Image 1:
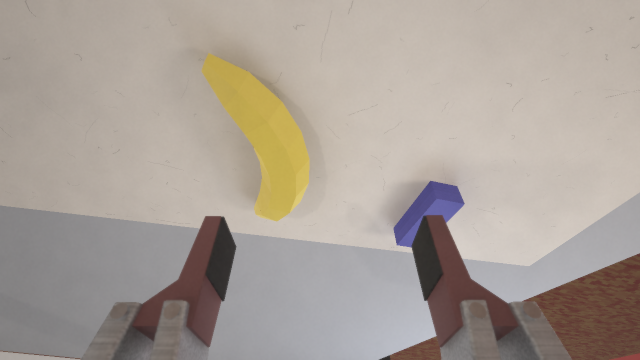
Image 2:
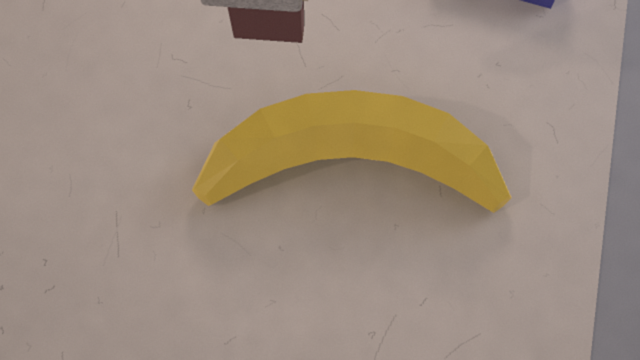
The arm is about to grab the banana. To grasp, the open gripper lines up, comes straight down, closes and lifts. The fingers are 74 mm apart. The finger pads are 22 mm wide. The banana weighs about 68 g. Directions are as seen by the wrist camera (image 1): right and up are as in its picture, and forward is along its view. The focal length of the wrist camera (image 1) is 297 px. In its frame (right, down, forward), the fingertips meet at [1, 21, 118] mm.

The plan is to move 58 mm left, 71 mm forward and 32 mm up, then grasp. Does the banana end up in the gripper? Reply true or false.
false

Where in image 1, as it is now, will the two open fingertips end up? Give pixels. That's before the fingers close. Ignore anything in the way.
[173, 162] and [288, 161]

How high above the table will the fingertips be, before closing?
16 mm

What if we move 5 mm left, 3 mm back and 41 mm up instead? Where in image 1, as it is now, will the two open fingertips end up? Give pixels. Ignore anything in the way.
[216, 127] and [406, 126]

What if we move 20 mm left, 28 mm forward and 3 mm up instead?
[207, 216] and [356, 215]

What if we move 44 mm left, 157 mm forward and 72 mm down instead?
[233, 279] and [313, 279]

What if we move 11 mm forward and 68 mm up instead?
[238, 70] and [408, 69]

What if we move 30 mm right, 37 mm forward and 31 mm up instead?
[308, 161] and [450, 160]

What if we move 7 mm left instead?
[213, 232] and [399, 231]

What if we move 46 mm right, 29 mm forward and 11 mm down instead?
[340, 243] and [490, 242]

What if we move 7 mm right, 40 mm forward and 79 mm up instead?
[267, 70] and [406, 69]
